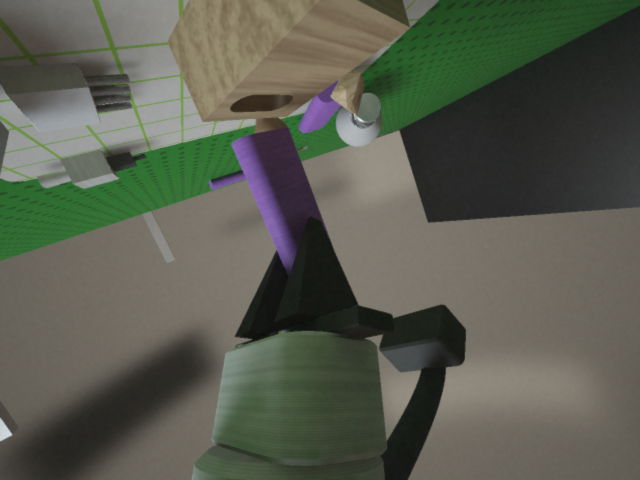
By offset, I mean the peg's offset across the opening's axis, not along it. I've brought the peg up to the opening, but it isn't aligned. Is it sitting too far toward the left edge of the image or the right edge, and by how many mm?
The left edge, 6 mm

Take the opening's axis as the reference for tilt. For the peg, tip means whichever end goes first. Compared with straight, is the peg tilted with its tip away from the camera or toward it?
It's tilted with its tip toward the camera.

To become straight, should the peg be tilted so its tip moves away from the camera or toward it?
It should be tilted so its tip moves away from the camera.

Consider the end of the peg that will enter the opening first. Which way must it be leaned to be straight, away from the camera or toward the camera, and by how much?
Away from the camera, 4°

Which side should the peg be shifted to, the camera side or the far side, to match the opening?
The camera side, 2 mm.
